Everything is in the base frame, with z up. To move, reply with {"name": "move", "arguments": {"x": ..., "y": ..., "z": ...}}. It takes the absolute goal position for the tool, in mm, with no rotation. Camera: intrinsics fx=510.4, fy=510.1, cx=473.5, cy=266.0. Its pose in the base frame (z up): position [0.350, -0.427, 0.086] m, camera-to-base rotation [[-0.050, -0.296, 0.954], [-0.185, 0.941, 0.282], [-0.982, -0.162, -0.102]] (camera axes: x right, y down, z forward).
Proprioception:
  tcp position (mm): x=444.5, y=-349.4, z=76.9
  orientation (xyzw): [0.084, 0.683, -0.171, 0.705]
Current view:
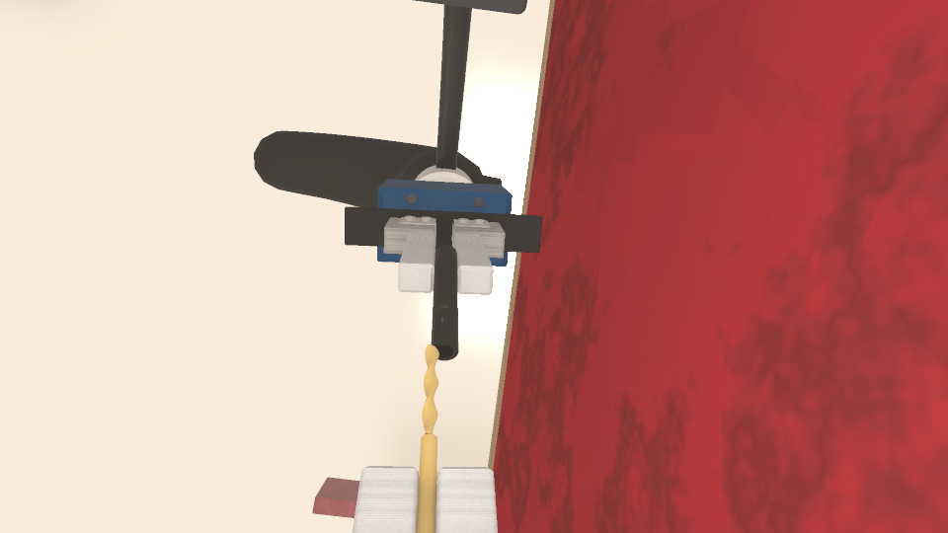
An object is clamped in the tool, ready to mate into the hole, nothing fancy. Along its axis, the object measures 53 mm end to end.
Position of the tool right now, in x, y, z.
x=444.5, y=-349.4, z=76.9
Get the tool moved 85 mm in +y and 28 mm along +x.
{"name": "move", "arguments": {"x": 472.5, "y": -264.4, "z": 76.9}}
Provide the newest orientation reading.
[0.084, 0.683, -0.171, 0.705]
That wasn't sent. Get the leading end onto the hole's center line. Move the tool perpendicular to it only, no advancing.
{"name": "move", "arguments": {"x": 445.2, "y": -348.2, "z": 73.1}}
